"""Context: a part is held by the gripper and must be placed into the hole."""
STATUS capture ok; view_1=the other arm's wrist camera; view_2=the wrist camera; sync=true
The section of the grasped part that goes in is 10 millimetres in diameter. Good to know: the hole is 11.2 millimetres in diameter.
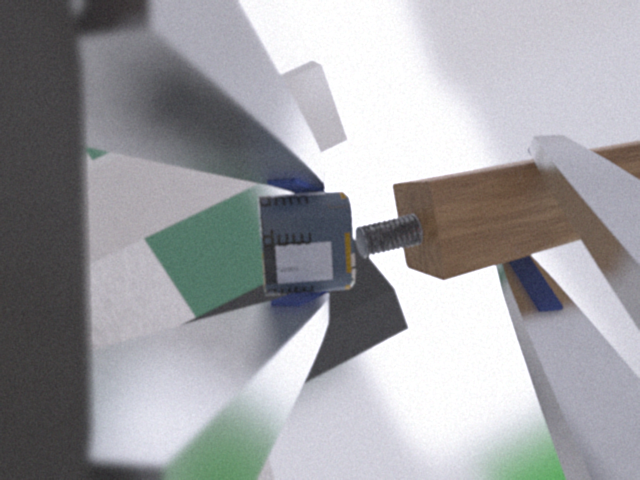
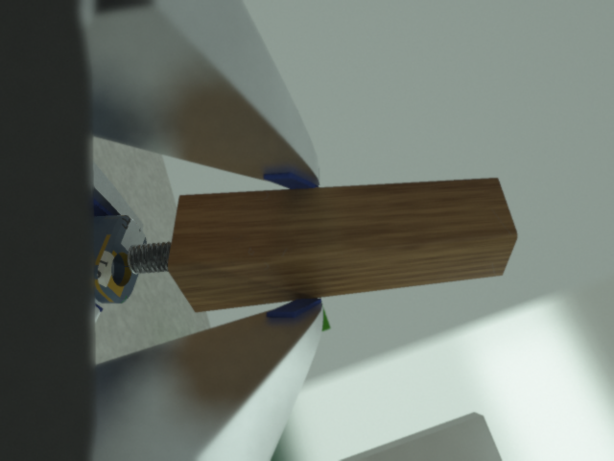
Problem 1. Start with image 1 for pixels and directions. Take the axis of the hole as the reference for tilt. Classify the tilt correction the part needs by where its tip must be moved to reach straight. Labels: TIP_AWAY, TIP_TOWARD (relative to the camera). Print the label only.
TIP_AWAY
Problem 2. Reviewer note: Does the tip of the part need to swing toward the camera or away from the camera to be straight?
The tip needs to swing 4.2° away from the camera.
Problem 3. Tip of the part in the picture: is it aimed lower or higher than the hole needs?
lower
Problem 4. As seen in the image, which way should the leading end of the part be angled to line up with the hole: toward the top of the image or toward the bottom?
top
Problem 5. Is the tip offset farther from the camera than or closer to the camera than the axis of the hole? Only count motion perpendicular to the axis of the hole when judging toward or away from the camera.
closer
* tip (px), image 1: (360, 242)
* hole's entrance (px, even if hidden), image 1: (348, 253)
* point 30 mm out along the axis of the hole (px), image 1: (445, 246)
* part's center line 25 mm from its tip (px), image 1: (436, 224)
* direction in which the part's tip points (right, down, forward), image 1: [-0.95, 0.22, -0.21]
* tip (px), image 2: (133, 259)
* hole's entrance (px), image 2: (121, 269)
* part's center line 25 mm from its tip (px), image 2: (208, 253)
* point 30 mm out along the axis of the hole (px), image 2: (207, 268)
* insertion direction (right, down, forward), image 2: [-0.97, 0.03, 0.23]
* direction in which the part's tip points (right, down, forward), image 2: [-0.99, 0.09, 0.08]
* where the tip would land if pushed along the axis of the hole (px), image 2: (124, 259)
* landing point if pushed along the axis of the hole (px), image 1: (348, 242)
